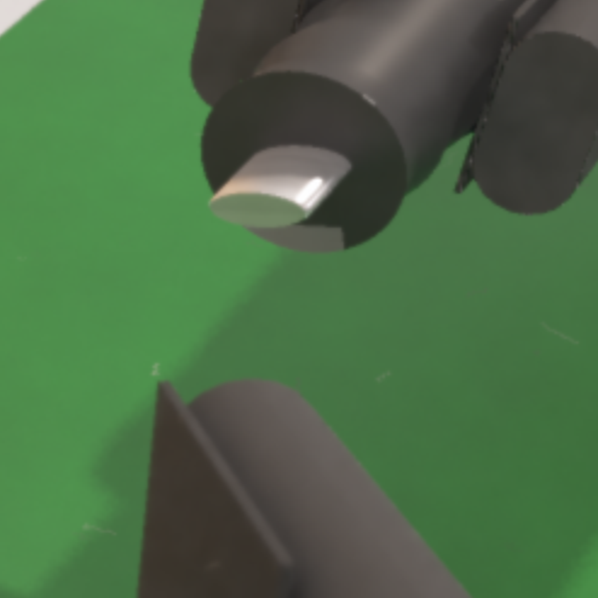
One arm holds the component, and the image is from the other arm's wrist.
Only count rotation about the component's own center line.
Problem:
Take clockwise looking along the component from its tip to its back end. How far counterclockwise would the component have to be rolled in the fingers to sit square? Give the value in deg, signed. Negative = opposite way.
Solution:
-19.5

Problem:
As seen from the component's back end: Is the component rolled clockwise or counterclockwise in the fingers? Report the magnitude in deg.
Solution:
clockwise, 19.5°

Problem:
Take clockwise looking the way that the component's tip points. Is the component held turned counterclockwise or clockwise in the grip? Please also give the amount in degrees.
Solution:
clockwise, 19.5°
